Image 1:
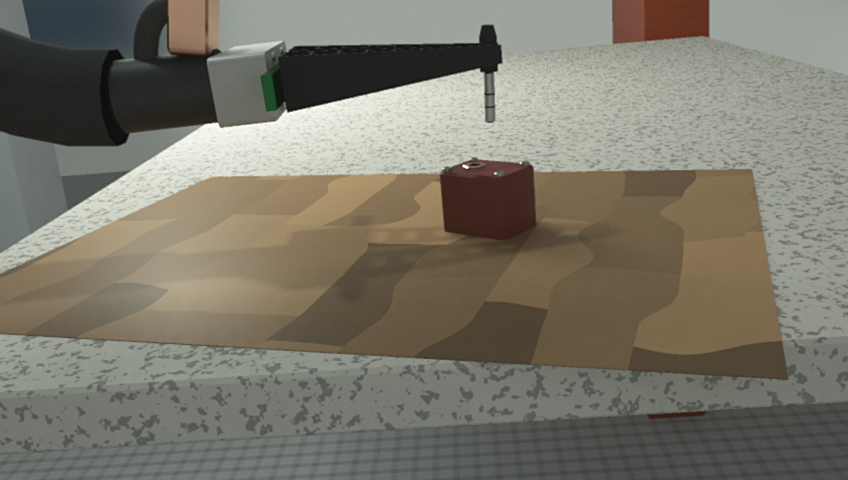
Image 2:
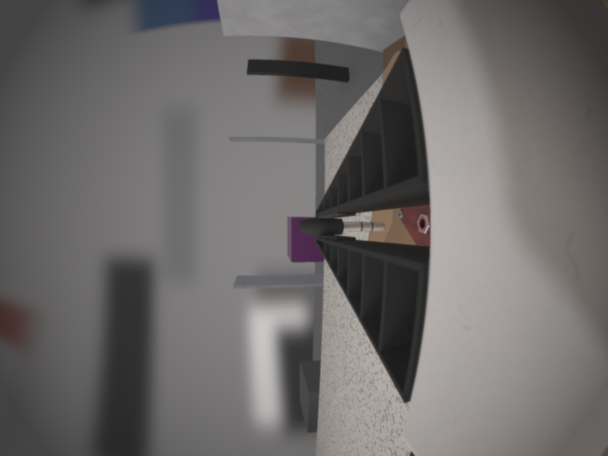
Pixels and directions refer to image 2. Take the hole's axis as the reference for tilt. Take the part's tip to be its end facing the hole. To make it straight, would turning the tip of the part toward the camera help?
No

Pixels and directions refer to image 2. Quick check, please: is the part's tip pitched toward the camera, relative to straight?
Yes

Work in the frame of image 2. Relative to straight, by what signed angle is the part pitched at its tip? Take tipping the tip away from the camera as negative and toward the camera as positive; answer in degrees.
+2°

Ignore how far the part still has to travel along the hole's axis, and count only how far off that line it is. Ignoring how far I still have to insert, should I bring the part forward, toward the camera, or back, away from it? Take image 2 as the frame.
I should bring it forward.

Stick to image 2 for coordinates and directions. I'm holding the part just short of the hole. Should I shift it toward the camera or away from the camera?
I should shift it toward the camera.

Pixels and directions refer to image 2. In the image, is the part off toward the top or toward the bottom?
Bottom

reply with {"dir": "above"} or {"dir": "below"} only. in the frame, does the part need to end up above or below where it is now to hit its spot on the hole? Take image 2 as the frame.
{"dir": "above"}
